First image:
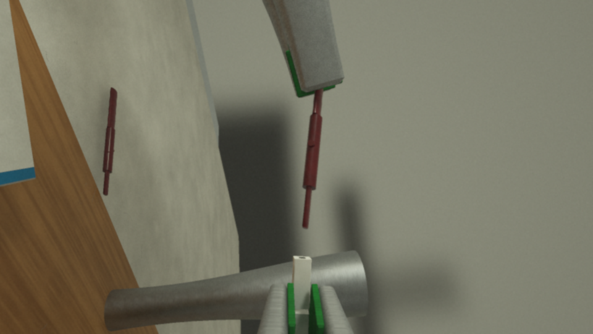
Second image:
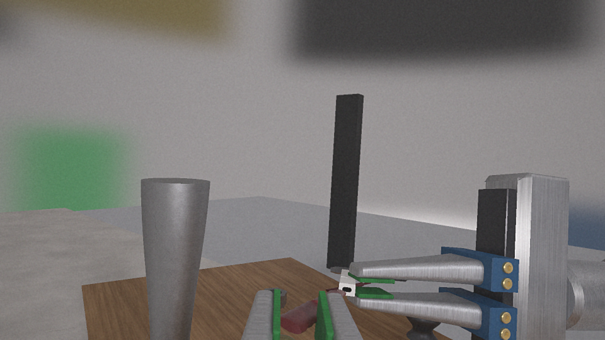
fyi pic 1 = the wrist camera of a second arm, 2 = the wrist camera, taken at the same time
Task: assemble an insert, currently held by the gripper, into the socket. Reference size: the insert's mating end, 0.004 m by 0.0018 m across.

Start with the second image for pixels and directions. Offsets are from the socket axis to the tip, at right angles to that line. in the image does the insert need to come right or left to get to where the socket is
right
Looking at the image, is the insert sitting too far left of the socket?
Yes
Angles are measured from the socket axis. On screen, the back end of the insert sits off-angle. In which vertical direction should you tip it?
Down
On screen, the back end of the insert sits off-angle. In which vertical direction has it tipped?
Up
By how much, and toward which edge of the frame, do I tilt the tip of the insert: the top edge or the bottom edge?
5° toward the top edge
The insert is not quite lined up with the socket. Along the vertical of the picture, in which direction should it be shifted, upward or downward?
Downward
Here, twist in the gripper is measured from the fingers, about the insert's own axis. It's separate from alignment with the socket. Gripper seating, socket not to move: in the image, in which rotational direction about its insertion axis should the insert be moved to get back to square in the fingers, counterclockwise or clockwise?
Counterclockwise
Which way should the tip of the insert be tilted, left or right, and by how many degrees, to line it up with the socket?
Left, 10 degrees
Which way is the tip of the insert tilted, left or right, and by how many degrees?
Right, 10 degrees
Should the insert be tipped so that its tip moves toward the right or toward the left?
Its tip should move toward the left.
